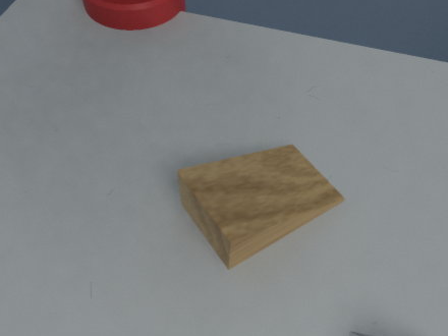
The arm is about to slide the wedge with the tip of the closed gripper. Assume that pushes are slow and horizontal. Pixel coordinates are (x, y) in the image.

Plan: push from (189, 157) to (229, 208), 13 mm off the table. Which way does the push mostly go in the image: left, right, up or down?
down

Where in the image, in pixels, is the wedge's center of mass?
(248, 201)

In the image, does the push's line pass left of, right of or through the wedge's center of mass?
Left of it

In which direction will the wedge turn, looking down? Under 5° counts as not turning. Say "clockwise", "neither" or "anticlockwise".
anticlockwise
